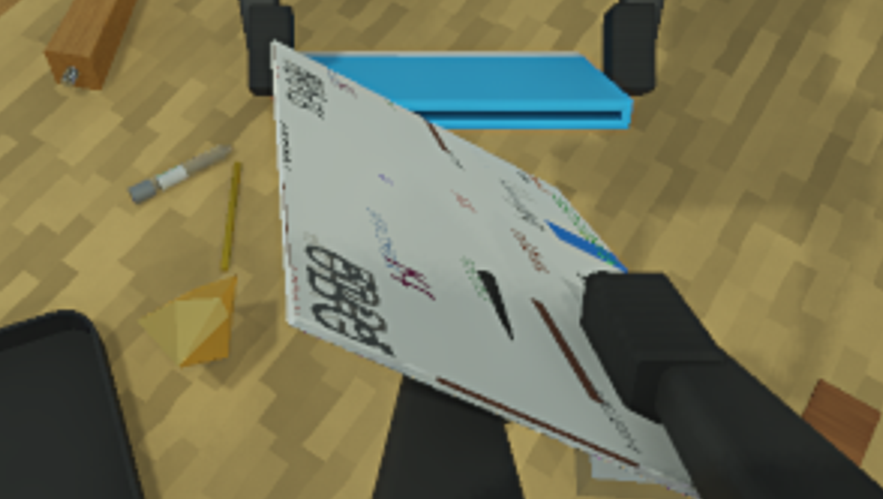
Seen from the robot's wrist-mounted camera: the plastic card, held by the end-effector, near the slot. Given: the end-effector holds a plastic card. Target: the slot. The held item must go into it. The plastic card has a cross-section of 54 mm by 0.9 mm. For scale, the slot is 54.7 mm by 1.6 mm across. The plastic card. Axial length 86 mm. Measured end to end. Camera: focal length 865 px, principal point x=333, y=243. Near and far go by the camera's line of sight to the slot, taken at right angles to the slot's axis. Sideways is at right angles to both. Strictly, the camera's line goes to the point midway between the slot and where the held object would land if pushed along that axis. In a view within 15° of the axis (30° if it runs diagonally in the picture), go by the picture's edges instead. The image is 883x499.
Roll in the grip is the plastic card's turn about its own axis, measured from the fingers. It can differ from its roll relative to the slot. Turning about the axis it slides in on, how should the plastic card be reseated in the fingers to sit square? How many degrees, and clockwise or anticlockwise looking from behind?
29 degrees anticlockwise
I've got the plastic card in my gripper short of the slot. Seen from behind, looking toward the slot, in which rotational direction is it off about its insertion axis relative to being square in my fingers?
Clockwise
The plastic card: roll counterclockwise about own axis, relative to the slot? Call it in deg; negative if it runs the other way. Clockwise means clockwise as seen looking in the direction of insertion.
-29
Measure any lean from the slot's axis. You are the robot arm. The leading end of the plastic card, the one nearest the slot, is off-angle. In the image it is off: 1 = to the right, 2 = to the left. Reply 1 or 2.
2
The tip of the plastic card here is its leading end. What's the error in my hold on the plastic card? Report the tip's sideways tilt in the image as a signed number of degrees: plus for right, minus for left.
-5°
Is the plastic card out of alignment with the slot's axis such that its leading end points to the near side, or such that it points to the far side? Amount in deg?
near side, 2°
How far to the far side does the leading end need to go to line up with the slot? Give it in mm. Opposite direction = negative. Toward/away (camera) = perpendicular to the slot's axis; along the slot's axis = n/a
3
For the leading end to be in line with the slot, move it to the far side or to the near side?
far side
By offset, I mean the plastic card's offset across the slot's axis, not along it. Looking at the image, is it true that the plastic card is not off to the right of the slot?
Yes
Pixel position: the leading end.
x=420, y=119
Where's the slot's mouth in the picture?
x=458, y=115
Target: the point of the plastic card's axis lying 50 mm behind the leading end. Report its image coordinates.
x=497, y=251
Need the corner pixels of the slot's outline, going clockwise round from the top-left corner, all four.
x=300, y=110, x=617, y=111, x=616, y=120, x=300, y=119
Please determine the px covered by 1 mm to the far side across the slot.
5.7
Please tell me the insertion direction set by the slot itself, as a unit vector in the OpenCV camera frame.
[0.02, -0.41, 0.91]
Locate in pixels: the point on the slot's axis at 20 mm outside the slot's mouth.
x=473, y=153
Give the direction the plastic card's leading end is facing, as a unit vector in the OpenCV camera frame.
[-0.08, -0.42, 0.90]
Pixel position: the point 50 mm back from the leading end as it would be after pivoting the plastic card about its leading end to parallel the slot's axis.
x=452, y=248
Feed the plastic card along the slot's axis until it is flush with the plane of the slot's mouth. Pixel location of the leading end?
x=418, y=110
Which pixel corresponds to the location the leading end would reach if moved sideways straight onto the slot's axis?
x=462, y=124
